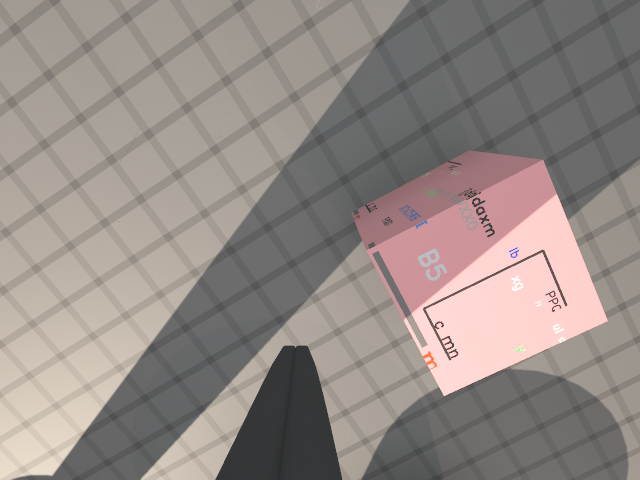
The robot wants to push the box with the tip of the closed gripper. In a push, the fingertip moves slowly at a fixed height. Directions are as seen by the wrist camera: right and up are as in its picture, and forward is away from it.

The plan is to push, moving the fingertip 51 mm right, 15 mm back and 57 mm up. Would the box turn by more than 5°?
Yes.

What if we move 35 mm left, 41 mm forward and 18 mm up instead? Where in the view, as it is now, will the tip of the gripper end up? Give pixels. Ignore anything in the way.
(235, 301)

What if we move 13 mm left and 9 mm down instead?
(266, 376)
